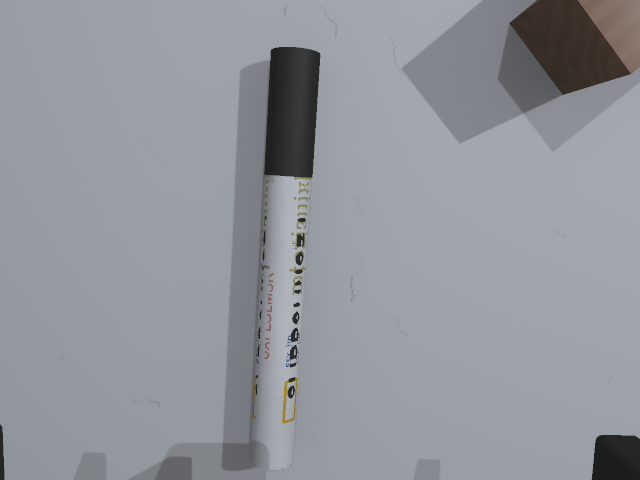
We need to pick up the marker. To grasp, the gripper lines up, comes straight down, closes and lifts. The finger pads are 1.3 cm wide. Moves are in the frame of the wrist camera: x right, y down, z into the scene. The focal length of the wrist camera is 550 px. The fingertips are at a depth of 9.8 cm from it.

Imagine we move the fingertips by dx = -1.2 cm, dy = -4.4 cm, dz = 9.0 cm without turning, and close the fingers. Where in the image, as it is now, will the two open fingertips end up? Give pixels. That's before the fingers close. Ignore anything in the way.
(121, 225) and (426, 234)

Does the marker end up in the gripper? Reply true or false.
true
